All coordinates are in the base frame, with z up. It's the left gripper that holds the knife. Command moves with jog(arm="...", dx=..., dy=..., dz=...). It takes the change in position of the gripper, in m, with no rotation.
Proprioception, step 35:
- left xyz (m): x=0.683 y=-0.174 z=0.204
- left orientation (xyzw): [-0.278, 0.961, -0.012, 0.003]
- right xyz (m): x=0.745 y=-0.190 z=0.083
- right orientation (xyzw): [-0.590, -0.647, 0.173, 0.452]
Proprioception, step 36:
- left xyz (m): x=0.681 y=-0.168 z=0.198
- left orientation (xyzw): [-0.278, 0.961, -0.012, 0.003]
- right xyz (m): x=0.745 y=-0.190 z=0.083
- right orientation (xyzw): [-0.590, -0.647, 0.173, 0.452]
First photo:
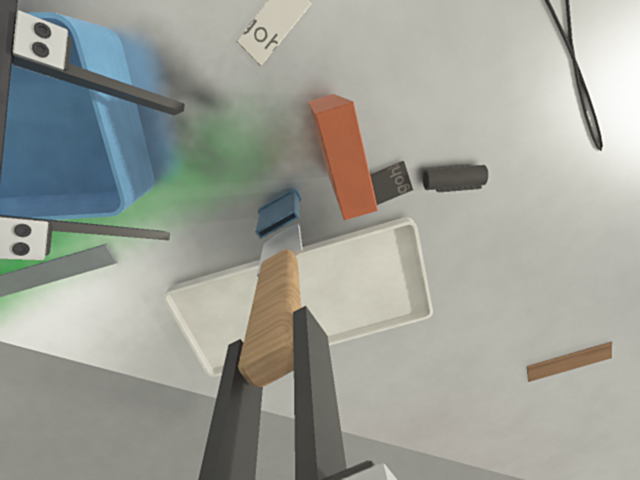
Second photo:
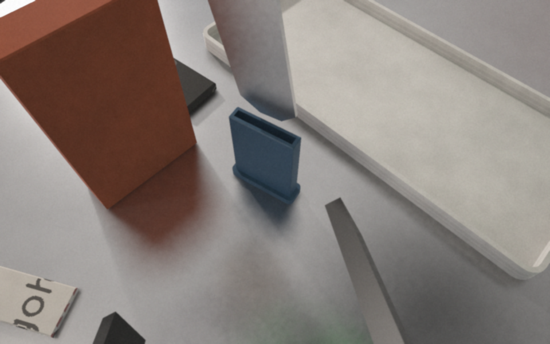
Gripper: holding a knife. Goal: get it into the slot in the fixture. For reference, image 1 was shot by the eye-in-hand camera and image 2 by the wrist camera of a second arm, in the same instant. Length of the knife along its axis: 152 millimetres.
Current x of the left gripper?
0.681 m
